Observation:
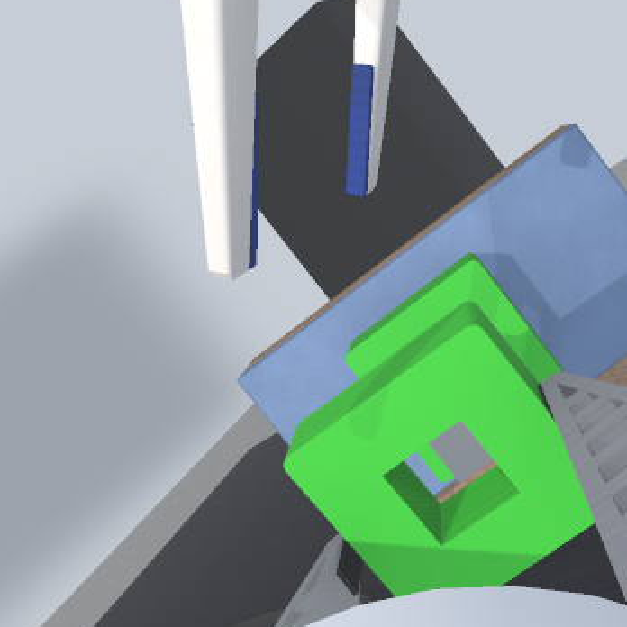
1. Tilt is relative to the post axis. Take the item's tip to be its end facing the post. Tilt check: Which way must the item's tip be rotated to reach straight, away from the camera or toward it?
The tip must be rotated 6° away from the camera.
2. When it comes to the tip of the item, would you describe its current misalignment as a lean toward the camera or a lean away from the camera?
Toward
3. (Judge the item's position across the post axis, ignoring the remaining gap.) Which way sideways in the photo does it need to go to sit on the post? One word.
right
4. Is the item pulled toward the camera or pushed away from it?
pulled
